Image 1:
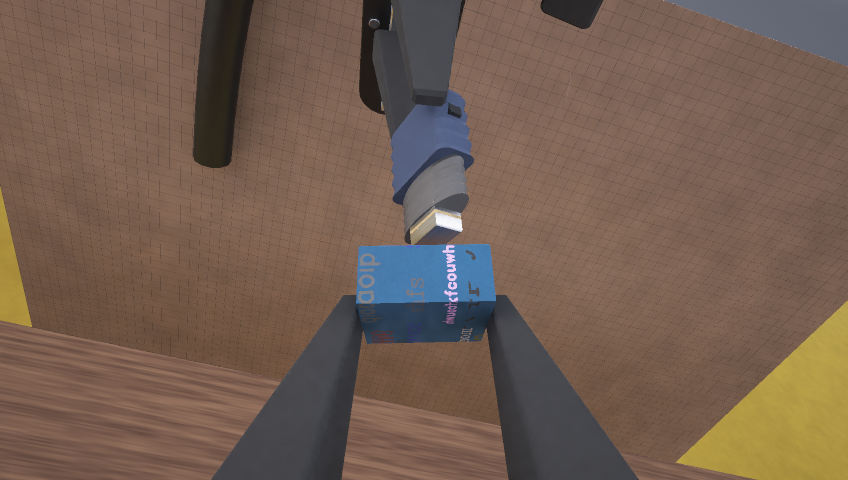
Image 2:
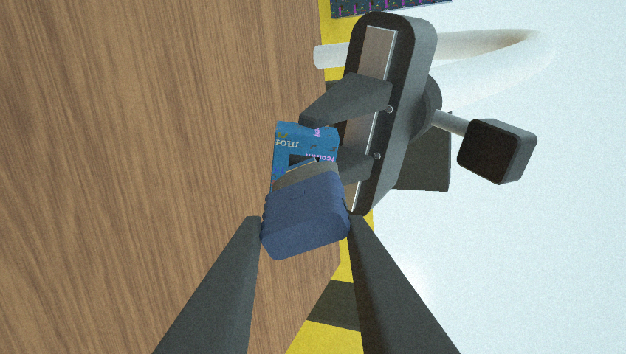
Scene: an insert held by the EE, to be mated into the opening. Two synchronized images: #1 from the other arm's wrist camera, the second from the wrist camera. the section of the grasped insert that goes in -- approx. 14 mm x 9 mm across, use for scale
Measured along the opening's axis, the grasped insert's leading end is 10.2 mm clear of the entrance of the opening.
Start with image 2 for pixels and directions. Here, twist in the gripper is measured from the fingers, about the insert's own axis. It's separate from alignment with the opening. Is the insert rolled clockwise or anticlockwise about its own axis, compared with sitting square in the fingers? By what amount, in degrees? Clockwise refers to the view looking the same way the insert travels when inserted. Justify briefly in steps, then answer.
Across its leading end, its midline runs from (291, 174) to (317, 164)
Square in the fingers, that would run from (289, 169) to (318, 169)
So it's rolled about 23° anticlockwise
Final answer: 23 degrees anticlockwise
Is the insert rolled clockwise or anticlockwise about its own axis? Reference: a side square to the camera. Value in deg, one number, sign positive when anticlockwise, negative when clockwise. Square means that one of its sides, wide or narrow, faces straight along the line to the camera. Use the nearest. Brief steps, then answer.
Across its leading end, its midline runs from (291, 174) to (317, 164)
Square to the camera, that would run from (289, 169) to (318, 169)
So it's rolled about 23° anticlockwise
Final answer: 23
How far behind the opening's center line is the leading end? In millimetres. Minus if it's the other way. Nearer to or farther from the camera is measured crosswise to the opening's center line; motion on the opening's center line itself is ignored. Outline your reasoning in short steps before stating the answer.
Image 2: leading end at (304, 169), opening at (303, 164)
Image 1: leading end at (436, 239), opening at (429, 270)
Let g be the gap along the axis, d the offset away from image 2's camera, and s the offset to the right in image 2
s ≈ 0.4 mm
In image 2 it looks 2.4 mm out along the axis: 0.44 g + 0.9 d = 2.4
In image 1 it looks 9.1 mm out along the axis: 0.9 g + 0.08 d + 0.43 s = 9.1
Solving: g = 10.1 mm, d = -2.3 mm
Final answer: -2.3
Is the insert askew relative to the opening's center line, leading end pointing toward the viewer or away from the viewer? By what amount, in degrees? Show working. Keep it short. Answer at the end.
Leading end at (304, 169)
30 mm back along its center line: (304, 207)
If it were straight, that would be at (304, 205)
The difference has a component of 2.3 px away from the viewer
At about 2.17 px/mm, that's 2.3 / 2.17 = 1.1 mm
Its rear end leans asin(1.1 / 30) = 2° that way, so its leading end points toward the viewer
Final answer: 2 degrees toward
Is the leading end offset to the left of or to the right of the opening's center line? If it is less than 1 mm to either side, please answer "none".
none
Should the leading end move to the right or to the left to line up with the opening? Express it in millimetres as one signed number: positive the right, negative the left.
-0.4
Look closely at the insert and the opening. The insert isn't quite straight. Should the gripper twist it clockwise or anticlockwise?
clockwise
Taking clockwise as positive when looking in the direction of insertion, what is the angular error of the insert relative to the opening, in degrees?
-31°
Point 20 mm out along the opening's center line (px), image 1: (427, 211)
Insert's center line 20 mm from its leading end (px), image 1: (431, 184)
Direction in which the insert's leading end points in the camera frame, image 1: [0.06, 0.86, -0.50]
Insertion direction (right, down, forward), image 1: [0.03, 0.86, -0.50]
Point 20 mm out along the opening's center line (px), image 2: (303, 184)
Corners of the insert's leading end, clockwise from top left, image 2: (287, 167), (314, 156), (321, 172), (295, 181)
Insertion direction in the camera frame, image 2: [-0.03, -0.47, 0.88]
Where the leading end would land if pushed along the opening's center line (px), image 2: (304, 160)
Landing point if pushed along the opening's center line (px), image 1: (437, 270)
